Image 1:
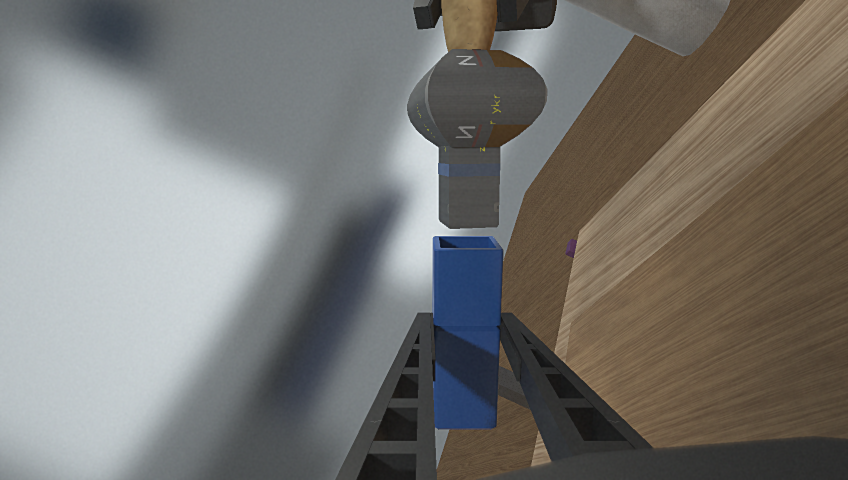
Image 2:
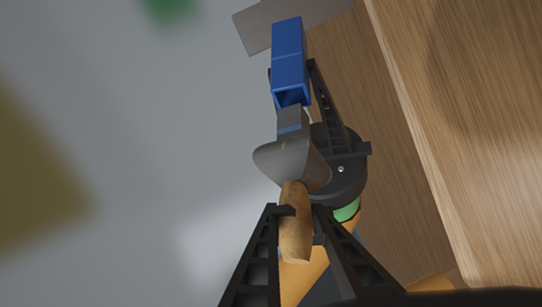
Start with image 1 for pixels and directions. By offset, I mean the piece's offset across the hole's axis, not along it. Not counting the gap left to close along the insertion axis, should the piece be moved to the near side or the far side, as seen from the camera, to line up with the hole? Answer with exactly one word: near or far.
far

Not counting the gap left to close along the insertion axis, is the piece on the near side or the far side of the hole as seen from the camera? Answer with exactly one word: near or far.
near
